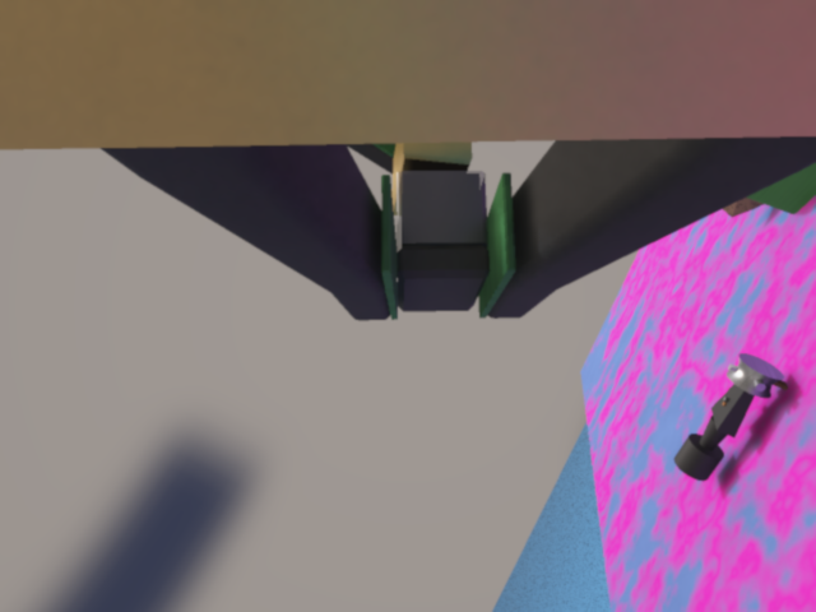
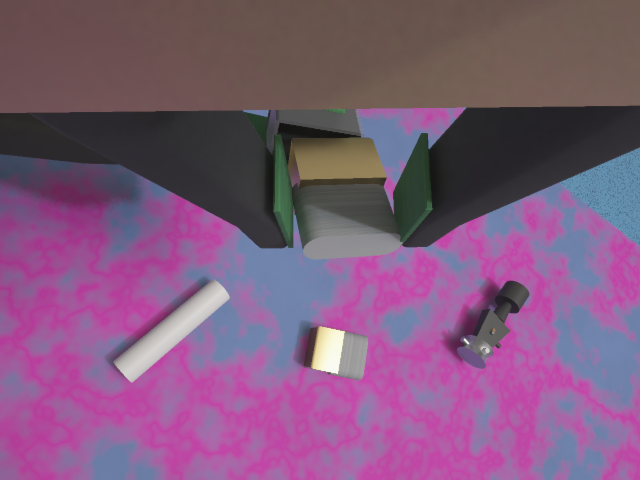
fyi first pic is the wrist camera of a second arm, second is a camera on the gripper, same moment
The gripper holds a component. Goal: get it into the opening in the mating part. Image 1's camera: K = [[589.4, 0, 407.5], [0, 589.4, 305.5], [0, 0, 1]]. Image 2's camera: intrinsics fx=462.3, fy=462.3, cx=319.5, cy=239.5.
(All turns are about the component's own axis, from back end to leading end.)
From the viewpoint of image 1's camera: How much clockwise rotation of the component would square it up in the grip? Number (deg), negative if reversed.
+10
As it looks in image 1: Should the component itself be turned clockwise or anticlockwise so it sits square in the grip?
Clockwise
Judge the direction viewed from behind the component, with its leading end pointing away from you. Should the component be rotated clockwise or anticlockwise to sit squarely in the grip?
Anticlockwise
